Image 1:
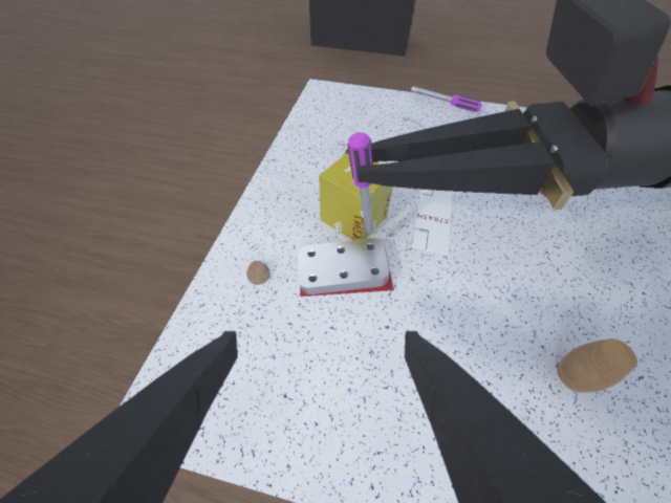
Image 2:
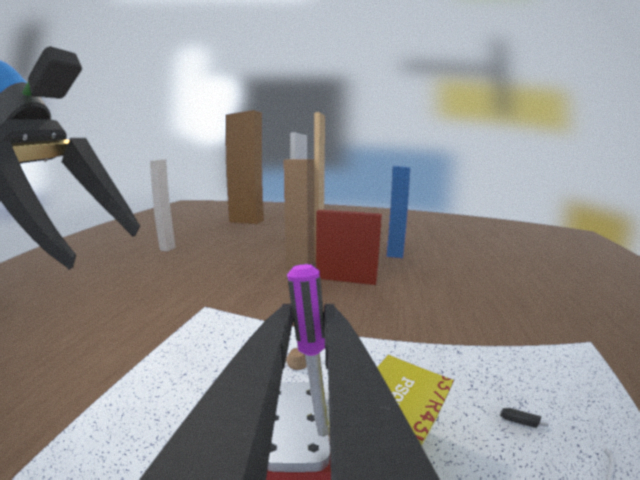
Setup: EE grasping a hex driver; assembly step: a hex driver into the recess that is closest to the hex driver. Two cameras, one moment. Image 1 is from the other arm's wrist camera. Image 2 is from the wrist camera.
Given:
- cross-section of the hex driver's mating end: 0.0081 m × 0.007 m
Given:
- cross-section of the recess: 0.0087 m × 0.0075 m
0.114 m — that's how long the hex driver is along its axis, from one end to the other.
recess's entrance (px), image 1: (370, 246)
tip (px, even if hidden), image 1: (369, 230)
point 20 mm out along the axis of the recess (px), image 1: (370, 234)
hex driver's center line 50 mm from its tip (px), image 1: (365, 197)
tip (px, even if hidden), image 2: (323, 433)
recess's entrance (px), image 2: (313, 447)
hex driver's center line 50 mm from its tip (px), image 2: (315, 376)
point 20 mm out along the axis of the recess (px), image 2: (313, 431)
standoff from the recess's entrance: 17 mm
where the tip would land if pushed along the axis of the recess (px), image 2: (323, 446)
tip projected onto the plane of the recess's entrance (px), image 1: (369, 241)
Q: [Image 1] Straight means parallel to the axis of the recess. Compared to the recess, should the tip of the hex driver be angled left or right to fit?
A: Left.
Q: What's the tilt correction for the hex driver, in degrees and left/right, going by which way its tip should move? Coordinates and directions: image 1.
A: 4° left
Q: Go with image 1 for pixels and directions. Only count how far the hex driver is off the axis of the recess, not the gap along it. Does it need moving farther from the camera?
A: No.
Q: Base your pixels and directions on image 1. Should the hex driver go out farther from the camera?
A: No
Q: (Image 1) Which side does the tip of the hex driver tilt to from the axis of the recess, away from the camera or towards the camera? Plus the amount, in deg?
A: away, 6°
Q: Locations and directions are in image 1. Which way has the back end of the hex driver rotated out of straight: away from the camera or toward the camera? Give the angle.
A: Toward the camera, 6°
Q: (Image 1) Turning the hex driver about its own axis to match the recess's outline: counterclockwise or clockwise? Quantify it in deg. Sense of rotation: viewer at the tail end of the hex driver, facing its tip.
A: counterclockwise, 3°
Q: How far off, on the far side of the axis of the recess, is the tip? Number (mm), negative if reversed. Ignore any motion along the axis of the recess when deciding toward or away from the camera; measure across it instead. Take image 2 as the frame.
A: 1
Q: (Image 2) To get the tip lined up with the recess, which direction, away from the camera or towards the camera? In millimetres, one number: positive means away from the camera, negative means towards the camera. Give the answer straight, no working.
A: -1
